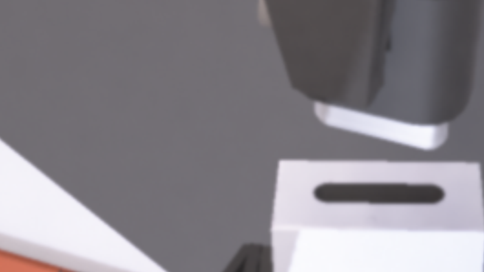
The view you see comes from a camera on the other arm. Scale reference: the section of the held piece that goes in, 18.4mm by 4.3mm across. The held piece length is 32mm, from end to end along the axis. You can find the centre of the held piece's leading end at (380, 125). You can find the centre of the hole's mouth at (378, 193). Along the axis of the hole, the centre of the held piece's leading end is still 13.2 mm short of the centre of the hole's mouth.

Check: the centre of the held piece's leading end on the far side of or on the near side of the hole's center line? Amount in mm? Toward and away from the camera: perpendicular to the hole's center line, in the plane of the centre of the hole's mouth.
1.8 mm to the near side
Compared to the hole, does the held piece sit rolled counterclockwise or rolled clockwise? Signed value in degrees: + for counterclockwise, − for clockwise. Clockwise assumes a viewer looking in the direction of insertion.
-16
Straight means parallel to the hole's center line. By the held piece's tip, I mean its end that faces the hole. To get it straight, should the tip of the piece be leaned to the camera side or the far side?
Lean it 13° to the camera side.
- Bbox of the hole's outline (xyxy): [312, 181, 445, 204]
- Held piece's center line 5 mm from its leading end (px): (381, 100)
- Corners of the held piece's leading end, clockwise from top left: (324, 100), (445, 129), (438, 151), (315, 121)
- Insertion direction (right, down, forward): [0.01, 0.81, 0.59]
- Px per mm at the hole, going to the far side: 4.5
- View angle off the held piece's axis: 41°
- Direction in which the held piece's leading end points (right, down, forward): [-0.01, 0.65, 0.76]
